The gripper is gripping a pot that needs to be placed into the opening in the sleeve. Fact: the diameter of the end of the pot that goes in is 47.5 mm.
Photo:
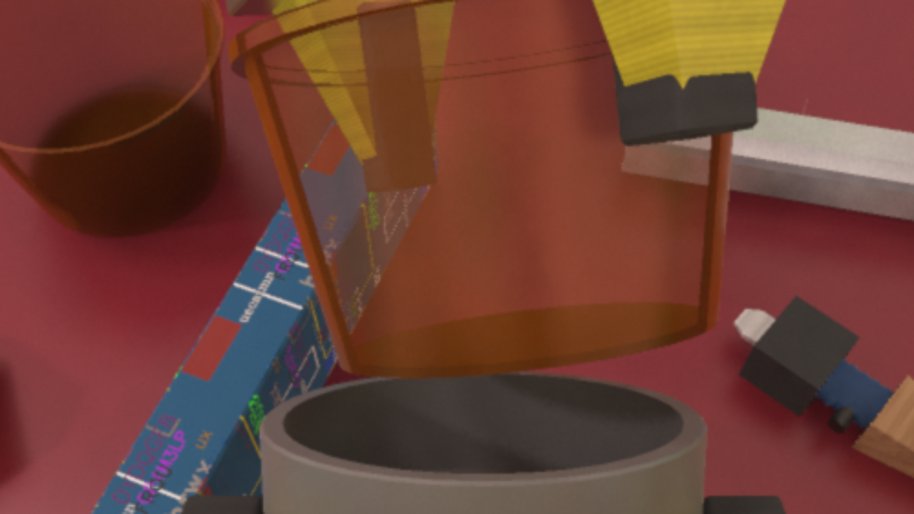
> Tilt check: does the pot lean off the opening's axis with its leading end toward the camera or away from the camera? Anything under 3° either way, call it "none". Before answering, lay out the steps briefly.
If it were straight, the pot would be seen about 80° from end-on
It's seen about 82° from end-on
Its rear end leans 82 - 80 = 2° away from the camera, so its leading end points toward the camera
Answer: none

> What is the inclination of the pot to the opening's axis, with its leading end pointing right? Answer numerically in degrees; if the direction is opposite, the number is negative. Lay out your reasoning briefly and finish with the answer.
Leading end at (526, 338)
30 mm back along its center line: (498, 95)
If it were straight, that would be at (528, 92)
The difference has a component of 30.6 px left
At about 8.27 px/mm, that's 30.6 / 8.27 = 3.7 mm
Its rear end leans asin(3.7 / 30) = 7° that way, so its leading end points right
Answer: 7

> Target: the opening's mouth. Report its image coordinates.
(483, 414)

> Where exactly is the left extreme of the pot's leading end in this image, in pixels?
(342, 360)

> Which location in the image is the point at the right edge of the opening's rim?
(680, 415)

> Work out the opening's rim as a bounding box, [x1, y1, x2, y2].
[283, 373, 683, 473]

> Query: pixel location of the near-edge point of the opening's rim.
(477, 473)

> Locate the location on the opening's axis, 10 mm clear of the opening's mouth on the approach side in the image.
(483, 337)

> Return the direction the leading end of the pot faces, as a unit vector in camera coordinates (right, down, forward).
[0.12, 0.98, 0.18]

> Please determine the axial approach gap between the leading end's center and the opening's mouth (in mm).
10.0 mm

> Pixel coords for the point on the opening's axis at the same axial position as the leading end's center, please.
(483, 337)

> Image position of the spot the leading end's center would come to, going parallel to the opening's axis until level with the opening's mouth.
(525, 414)
